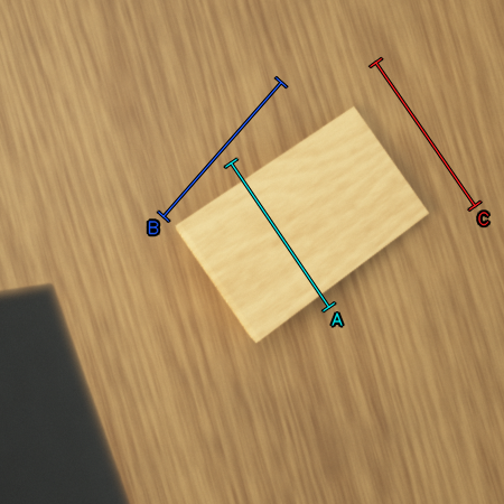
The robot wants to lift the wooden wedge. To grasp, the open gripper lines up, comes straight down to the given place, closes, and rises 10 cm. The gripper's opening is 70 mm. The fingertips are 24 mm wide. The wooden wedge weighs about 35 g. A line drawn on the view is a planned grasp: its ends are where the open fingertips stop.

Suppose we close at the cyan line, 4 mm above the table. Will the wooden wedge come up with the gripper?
Yes
